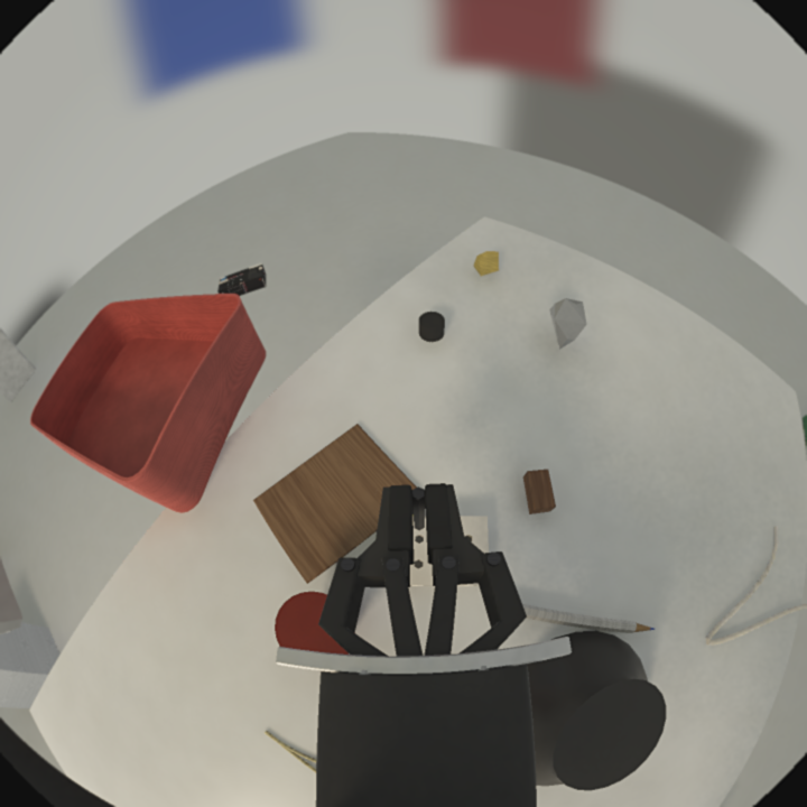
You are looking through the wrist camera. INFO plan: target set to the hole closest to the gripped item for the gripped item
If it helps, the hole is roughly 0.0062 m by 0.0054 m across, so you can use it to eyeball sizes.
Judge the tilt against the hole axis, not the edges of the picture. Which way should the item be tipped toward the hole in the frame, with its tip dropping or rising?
rising
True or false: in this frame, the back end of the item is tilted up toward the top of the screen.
True
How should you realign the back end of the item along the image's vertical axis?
Tilt it down
